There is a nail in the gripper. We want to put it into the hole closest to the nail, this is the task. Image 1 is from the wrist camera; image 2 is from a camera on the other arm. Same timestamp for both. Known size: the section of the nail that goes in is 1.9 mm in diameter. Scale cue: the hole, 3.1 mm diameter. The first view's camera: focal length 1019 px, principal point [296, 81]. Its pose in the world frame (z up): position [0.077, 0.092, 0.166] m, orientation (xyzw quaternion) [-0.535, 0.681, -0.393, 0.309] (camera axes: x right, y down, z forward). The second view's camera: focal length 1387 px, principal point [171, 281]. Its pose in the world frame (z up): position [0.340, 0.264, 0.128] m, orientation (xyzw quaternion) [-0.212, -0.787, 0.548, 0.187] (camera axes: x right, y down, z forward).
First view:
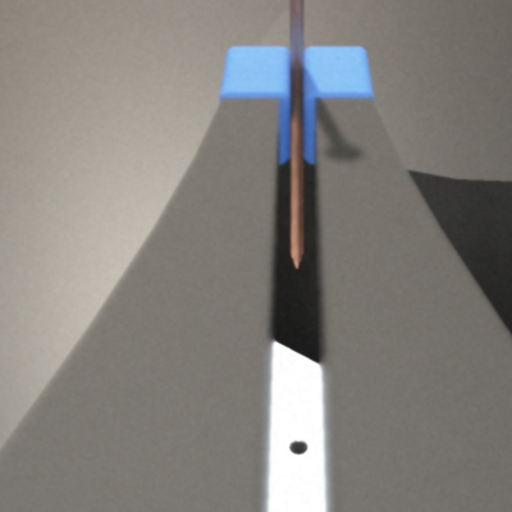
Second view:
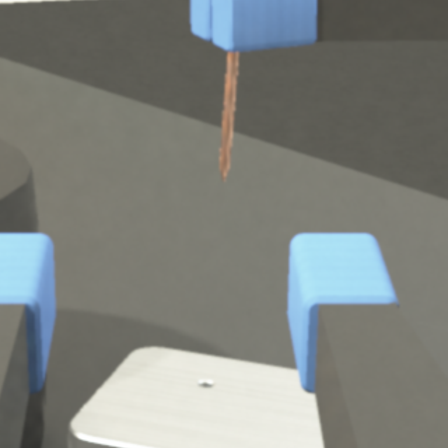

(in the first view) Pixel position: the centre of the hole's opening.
[298, 447]

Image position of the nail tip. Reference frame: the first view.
[296, 267]

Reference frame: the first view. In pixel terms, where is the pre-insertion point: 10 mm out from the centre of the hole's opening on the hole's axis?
[298, 406]

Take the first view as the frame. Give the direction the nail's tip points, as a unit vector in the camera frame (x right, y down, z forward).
[0.00, 0.87, 0.50]

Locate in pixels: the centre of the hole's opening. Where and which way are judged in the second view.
[206, 384]

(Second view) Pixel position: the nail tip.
[223, 181]

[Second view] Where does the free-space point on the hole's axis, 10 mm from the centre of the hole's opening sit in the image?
[209, 336]

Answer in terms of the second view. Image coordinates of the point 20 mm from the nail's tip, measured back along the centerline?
[231, 73]

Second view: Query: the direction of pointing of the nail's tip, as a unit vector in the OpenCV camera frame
[-0.06, 0.94, 0.33]

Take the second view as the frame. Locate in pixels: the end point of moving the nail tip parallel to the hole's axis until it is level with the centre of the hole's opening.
[207, 384]

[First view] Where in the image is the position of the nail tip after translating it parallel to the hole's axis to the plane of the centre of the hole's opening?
[296, 448]

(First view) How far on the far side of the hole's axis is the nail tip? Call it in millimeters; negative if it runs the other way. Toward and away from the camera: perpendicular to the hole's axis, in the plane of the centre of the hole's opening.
0

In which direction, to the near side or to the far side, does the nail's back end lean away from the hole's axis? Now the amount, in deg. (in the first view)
0°

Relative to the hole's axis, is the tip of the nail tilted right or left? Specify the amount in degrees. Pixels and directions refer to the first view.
0°
